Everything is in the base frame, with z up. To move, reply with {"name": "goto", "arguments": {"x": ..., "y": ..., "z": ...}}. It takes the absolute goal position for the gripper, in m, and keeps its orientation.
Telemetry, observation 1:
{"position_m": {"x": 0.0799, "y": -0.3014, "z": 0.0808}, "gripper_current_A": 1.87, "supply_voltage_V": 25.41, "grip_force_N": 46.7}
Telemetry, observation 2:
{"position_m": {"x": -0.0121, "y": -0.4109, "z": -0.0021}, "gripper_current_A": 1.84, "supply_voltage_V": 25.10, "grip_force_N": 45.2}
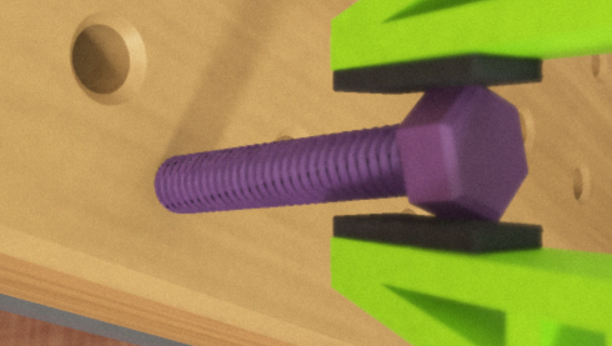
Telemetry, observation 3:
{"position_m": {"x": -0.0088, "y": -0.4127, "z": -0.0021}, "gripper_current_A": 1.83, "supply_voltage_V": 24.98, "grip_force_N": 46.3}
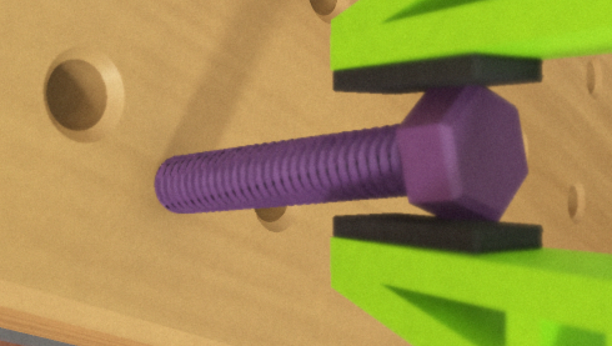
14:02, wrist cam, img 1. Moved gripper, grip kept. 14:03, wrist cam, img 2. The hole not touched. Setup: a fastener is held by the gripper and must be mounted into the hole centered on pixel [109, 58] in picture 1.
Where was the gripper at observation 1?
{"x": 0.0799, "y": -0.3014, "z": 0.0808}

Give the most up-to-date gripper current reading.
1.83 A

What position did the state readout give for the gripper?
{"x": -0.0088, "y": -0.4127, "z": -0.0021}
